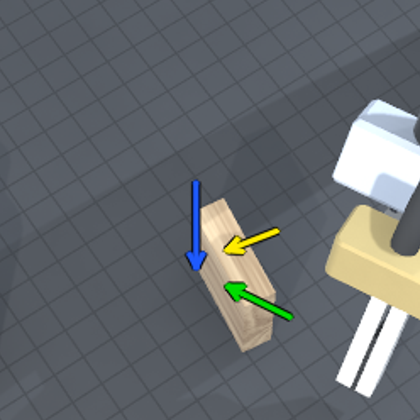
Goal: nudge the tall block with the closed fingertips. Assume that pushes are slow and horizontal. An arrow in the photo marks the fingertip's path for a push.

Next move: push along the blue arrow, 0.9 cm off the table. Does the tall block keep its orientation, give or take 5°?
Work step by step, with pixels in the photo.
The push goes from (195, 182) to (196, 267).
In the photo, it goes mostly down.
The center of mass is at (233, 277). Projected to the push's height, it's at (232, 295).
The push's line passes left of the center of mass.
Pushing down, left of the center of mass, turns it counterclockwise.
Answer: No.
